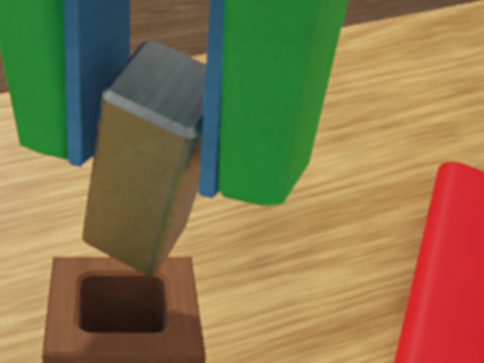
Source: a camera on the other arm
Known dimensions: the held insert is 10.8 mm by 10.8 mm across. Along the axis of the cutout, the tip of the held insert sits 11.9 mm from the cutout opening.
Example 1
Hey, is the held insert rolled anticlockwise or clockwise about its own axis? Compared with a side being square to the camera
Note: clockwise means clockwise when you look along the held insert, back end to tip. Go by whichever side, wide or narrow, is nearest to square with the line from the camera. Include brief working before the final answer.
Across its tip, its midline runs from [102, 215] to [167, 248]
Square to the camera, that would run from [99, 223] to [170, 240]
So it's rolled about 17° clockwise
Answer: clockwise
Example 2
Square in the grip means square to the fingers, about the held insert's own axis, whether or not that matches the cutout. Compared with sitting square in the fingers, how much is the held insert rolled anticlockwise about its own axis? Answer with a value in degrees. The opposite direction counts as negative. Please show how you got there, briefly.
Across its tip, its midline runs from [102, 215] to [167, 248]
Square in the fingers, that would run from [102, 217] to [167, 247]
So it's rolled about 2° clockwise
Answer: -2
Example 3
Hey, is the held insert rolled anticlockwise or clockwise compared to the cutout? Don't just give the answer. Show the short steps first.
Across its tip, its midline runs from [102, 215] to [167, 248]
Matched to the cutout, that would run from [98, 229] to [170, 235]
So it's rolled about 27° clockwise
Answer: clockwise
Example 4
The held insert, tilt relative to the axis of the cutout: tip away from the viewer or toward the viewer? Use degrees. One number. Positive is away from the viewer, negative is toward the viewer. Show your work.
If it were straight, the held insert would be seen about 55° from end-on
It's seen about 36° from end-on
Its back end leans 55 - 36 = 19° toward the viewer, so its tip points away from the viewer
Answer: 19
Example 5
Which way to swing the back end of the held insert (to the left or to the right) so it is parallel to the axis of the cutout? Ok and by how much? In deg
left, 7°
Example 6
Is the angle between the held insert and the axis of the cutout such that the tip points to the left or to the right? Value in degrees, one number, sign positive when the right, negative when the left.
-7
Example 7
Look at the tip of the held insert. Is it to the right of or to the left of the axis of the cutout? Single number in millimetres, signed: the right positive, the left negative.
1.4
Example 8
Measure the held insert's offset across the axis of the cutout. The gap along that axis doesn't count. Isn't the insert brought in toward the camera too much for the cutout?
Yes
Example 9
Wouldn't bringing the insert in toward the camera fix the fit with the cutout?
No
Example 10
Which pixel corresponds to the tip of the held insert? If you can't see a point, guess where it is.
[134, 232]
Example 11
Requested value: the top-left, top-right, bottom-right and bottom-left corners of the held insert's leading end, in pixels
[119, 192], [182, 223], [150, 275], [84, 241]
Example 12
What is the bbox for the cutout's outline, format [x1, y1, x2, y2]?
[77, 272, 169, 330]
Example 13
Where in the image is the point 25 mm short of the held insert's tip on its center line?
[167, 94]
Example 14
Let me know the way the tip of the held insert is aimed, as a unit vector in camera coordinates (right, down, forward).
[-0.11, 0.62, 0.78]
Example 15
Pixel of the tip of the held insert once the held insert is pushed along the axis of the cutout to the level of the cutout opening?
[133, 303]
